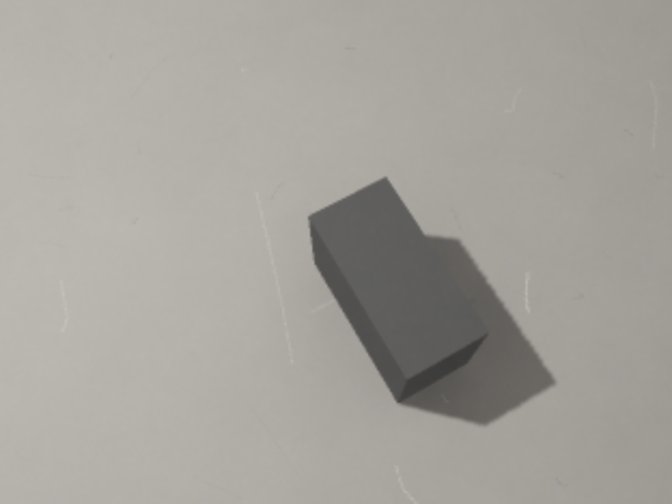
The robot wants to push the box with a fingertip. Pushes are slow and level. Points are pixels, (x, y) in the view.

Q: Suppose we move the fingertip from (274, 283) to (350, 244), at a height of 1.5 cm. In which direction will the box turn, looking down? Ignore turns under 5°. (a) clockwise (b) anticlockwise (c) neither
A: a
